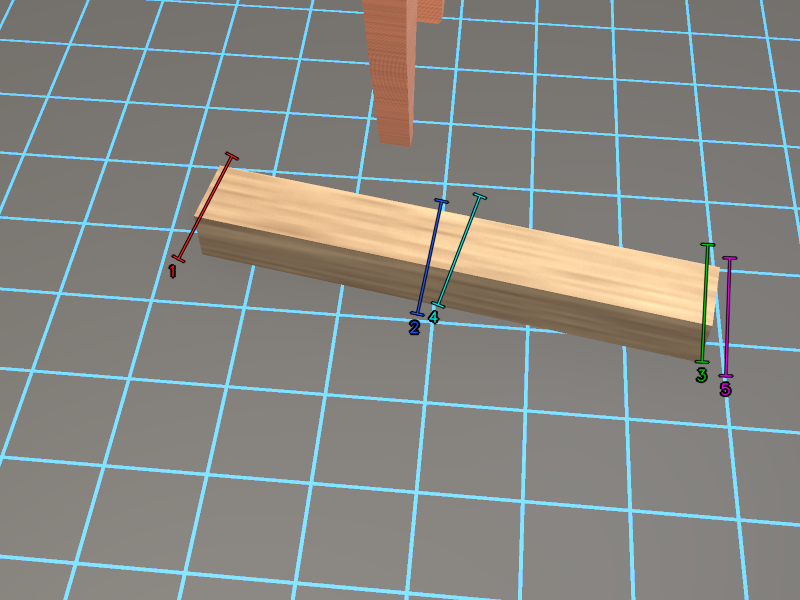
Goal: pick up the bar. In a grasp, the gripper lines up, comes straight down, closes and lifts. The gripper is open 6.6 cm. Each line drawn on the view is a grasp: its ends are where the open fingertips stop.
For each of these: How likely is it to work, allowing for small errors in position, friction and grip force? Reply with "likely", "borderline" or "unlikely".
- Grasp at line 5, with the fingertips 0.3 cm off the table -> unlikely
